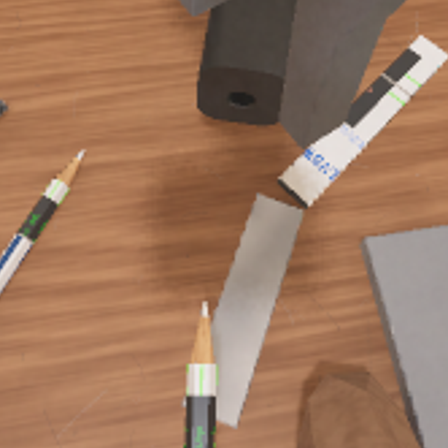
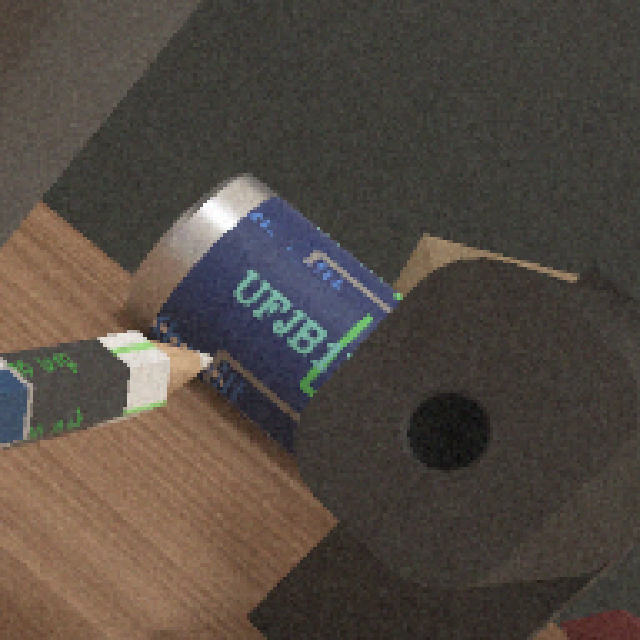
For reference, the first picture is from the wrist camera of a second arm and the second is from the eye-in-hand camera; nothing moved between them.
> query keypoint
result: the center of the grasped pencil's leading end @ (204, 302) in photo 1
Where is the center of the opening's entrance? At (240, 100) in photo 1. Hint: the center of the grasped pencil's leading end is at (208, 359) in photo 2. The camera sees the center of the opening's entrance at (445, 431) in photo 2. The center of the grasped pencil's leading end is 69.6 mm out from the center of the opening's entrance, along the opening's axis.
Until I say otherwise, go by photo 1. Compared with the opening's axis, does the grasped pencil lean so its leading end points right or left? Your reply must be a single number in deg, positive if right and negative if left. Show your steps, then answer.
Leading end at (204, 302)
30 mm back along its center line: (200, 420)
If it were straight, that would be at (188, 418)
The difference has a component of 12.2 px right
At about 3.76 px/mm, that's 12.2 / 3.76 = 3.2 mm
Its back end leans asin(3.2 / 30) = 6° that way, so its leading end points left
So: -6
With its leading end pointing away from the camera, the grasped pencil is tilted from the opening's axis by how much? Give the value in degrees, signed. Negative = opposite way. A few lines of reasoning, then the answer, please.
If it were straight, the grasped pencil would be seen about 77° from end-on
It's seen about 83° from end-on
Its back end leans 83 - 77 = 6° away from the camera, so its leading end points towards the camera
So: -6
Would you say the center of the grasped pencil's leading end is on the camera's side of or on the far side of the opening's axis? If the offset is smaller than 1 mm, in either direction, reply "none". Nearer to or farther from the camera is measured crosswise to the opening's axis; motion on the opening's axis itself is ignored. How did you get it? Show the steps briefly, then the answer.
Photo 1: leading end at (204, 302), opening at (240, 100)
Photo 2: leading end at (208, 359), opening at (445, 431)
Let g be the gap along the axis, d the offset away from photo 1's camera, and s the offset to the right in photo 1
s ≈ -2.5 mm
In photo 1 it looks 58.6 mm out along the axis: 0.87 g + 0.49 d = 58.6
In photo 2 it looks -4.9 mm across the axis (down is positive): 0.8 d + 0.6 s = -4.9
Solving: g = 69.8 mm, d = -4.2 mm
So: camera's side
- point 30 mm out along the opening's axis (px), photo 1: (230, 180)
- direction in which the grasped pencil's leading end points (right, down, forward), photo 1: [0.04, -0.89, 0.45]
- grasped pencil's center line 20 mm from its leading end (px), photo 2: (111, 379)
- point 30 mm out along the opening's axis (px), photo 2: (353, 423)
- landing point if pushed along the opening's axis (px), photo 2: (454, 393)
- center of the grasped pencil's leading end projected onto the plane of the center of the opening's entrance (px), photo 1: (234, 93)
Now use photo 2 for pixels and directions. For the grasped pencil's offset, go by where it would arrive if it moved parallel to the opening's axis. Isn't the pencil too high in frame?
Yes
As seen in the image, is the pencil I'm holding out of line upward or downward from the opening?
upward
